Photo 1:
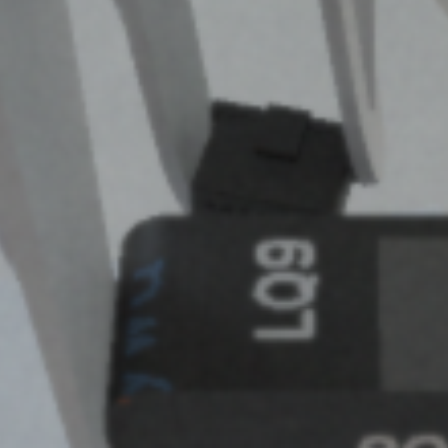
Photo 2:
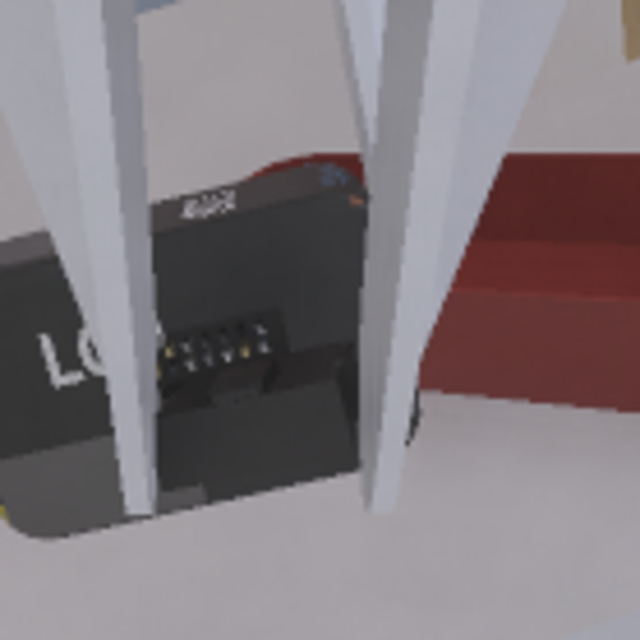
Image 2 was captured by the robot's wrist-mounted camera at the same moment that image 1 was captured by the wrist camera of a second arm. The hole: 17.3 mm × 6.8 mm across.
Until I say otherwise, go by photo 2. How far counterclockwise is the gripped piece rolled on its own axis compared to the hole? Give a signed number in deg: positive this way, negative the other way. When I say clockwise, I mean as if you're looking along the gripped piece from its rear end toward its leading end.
+2
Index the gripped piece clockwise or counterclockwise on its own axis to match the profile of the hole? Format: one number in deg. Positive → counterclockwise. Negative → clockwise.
-2
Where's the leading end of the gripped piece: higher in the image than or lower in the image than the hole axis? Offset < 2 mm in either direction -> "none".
none
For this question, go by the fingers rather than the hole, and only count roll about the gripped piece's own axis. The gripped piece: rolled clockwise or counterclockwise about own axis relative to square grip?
Counterclockwise
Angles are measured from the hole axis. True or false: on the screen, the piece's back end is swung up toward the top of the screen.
False
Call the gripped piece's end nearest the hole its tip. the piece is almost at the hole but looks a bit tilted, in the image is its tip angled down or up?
its tip is angled up.
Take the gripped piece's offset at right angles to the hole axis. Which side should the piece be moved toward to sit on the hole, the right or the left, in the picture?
left
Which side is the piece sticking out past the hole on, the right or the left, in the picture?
right
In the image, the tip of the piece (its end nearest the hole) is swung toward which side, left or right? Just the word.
right
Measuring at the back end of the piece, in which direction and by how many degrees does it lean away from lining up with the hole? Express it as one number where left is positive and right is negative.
+12°
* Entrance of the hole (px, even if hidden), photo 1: (320, 299)
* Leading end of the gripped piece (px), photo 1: (261, 222)
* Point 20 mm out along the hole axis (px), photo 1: (321, 166)
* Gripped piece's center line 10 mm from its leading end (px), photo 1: (281, 160)
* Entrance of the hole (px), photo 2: (206, 356)
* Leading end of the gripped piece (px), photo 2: (276, 388)
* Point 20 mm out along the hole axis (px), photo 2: (202, 407)
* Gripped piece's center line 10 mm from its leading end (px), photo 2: (256, 422)
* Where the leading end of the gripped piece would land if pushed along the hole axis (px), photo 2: (274, 356)
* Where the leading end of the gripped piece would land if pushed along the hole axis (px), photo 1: (258, 309)
